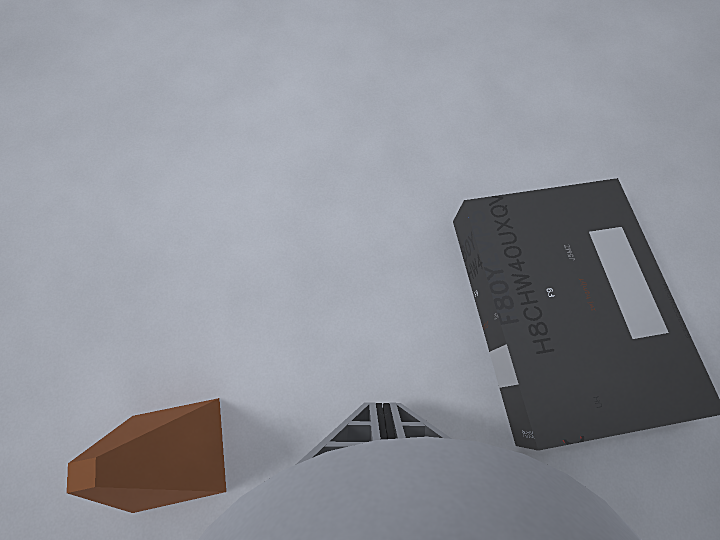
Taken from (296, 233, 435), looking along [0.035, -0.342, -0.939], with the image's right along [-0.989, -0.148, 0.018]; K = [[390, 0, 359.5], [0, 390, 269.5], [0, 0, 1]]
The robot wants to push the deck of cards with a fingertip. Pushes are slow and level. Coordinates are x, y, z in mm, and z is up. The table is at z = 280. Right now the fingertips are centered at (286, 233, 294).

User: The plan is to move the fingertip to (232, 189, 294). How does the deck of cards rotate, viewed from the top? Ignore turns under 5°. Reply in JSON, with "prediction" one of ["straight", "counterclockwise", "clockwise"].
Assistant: {"prediction": "straight"}

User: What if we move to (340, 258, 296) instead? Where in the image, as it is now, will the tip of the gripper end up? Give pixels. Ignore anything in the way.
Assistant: (204, 475)
